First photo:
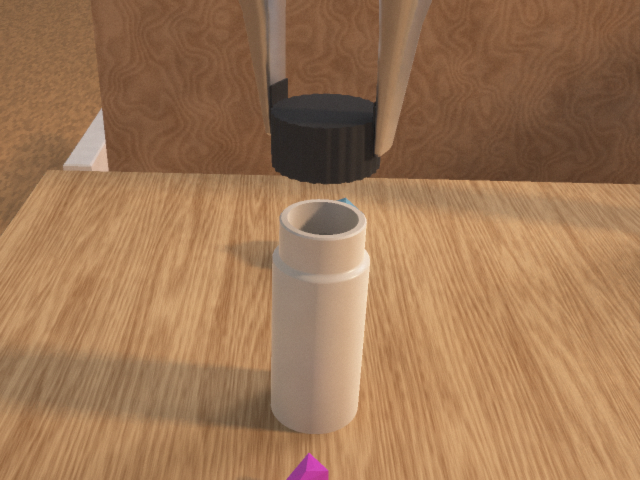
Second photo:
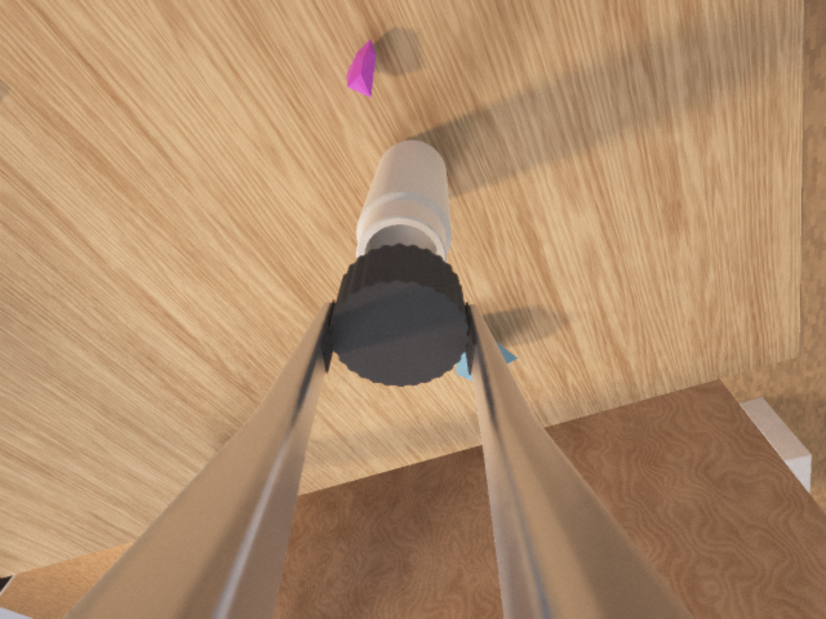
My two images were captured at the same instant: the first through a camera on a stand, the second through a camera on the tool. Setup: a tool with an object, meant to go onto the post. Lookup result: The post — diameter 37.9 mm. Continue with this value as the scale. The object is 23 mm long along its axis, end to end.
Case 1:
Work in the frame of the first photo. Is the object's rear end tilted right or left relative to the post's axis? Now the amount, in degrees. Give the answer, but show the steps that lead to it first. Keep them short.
Leading end at [325, 162]
20 mm back along its center line: [326, 117]
If it were straight, that would be at [327, 117]
The difference has a component of 1.4 px left
At about 2.45 px/mm, that's 1.4 / 2.45 = 0.6 mm
Its rear end leans asin(0.6 / 20) = 2° that way, so its leading end points right
Answer: Left, 2°
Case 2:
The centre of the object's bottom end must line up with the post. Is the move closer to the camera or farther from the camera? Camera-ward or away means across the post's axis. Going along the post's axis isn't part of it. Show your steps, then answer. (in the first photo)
The first photo: leading end at [325, 162], post at [323, 217]
The second photo: leading end at [401, 298], post at [401, 259]
Let g be the gap along the axis, d the offset away from the first photo's camera, and s the offset to the right in the first photo
s ≈ 0.0 mm
In the first photo it looks 23.1 mm out along the axis: 0.89 g + 0.46 d = 23.1
In the second photo it looks 1.8 mm across the axis (right is positive): 0.54 d - 0.84 s = 1.8
Solving: g = 24.2 mm, d = 3.3 mm
Answer: Closer
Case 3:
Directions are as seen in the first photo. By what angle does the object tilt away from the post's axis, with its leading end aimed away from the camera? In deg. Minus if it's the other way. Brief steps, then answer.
Leading end at [325, 162]
20 mm back along its center line: [326, 117]
If it were straight, that would be at [327, 117]
The difference has a component of 0.4 px farther from the camera
At about 0.84 px/mm, that's 0.4 / 0.84 = 0.5 mm
Its rear end leans asin(0.5 / 20) = 1° that way, so its leading end points closer to the camera
Answer: -1
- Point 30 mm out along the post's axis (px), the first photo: [326, 153]
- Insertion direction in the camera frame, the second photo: [0.04, -0.59, 0.80]
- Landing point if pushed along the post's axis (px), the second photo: [404, 265]
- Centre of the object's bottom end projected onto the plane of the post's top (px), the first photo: [323, 214]
